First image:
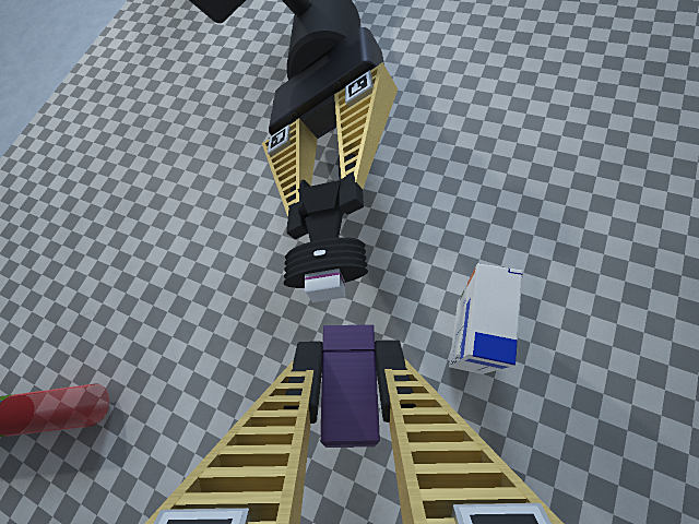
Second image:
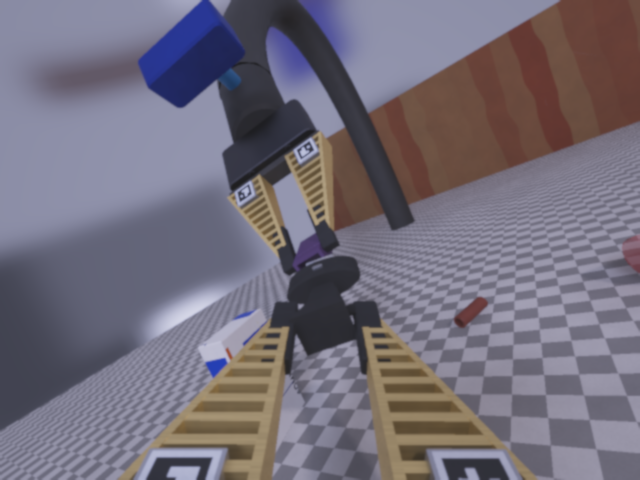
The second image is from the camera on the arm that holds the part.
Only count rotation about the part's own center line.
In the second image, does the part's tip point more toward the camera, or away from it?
away

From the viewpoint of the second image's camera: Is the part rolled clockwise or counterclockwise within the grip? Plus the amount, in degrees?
21 deg counterclockwise
